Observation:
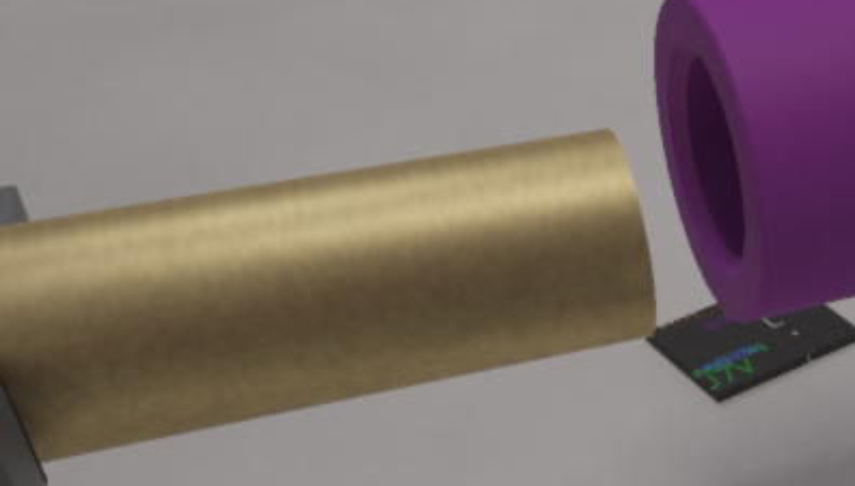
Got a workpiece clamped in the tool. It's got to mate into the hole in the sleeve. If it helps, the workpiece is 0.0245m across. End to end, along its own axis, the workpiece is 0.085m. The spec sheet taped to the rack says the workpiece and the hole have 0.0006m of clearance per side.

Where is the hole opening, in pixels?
(704, 161)
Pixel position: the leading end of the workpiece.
(628, 233)
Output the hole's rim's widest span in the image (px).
208
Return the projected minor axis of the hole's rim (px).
51
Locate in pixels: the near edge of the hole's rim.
(730, 154)
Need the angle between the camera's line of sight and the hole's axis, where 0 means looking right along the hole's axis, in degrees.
75
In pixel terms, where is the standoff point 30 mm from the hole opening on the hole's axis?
(462, 208)
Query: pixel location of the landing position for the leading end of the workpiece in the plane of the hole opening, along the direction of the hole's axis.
(738, 210)
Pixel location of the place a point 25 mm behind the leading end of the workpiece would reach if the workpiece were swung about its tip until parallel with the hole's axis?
(408, 279)
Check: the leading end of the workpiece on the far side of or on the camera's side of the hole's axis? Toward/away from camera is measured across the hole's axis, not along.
camera's side
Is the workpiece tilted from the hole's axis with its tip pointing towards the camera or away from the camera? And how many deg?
2 deg towards
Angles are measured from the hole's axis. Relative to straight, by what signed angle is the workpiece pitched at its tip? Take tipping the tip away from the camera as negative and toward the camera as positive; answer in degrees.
+2°
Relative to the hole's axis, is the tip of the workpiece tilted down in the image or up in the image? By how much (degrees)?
1 deg down
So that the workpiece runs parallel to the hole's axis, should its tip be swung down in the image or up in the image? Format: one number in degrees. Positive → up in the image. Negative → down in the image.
1
